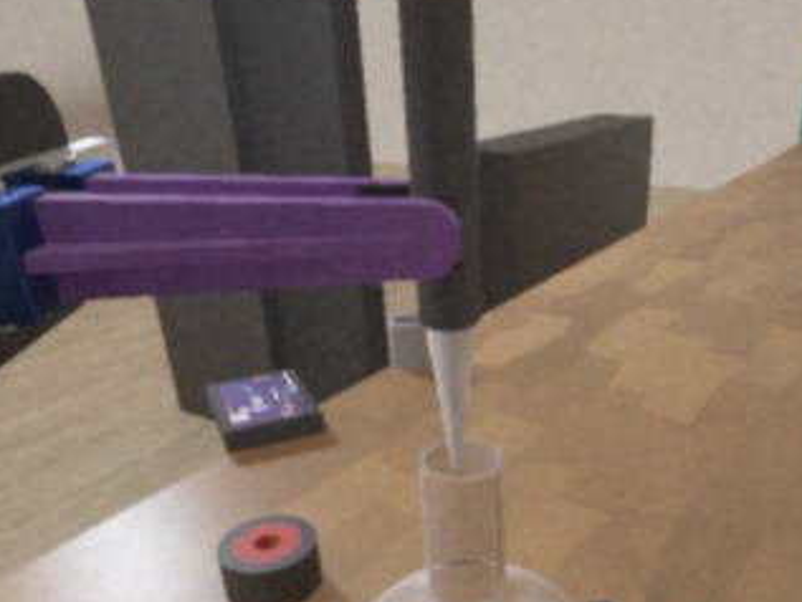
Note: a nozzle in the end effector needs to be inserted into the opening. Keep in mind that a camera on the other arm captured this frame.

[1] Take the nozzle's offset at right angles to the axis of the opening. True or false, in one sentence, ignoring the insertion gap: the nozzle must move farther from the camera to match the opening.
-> True, it must move farther from the camera.

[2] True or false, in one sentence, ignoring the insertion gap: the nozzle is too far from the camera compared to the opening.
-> False, it is not too far from the camera.

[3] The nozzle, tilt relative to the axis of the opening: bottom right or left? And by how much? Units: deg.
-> left, 0.2°
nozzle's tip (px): [457, 466]
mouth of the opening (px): [461, 458]
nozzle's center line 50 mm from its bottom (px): [447, 263]
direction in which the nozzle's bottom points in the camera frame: [0.01, 0.89, 0.46]
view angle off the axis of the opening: 60.3°
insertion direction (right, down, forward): [0.02, 0.89, 0.46]
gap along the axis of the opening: 3 mm
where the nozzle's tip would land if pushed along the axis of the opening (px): [457, 477]
